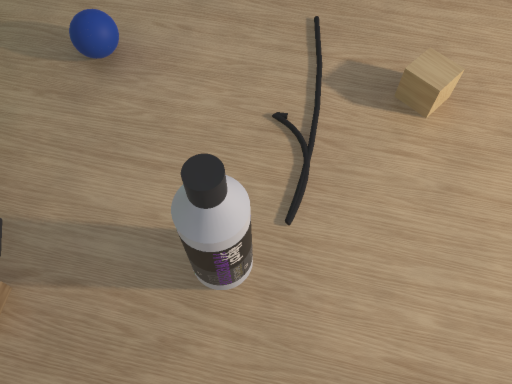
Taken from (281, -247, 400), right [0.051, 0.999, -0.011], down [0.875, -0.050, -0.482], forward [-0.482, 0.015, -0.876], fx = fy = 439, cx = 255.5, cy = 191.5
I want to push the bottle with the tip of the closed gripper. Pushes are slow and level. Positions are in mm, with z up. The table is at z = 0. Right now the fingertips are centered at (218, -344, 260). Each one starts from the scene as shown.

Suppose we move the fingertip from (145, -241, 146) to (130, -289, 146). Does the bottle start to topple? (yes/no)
yes

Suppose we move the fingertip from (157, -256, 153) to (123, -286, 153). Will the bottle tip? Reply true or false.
true
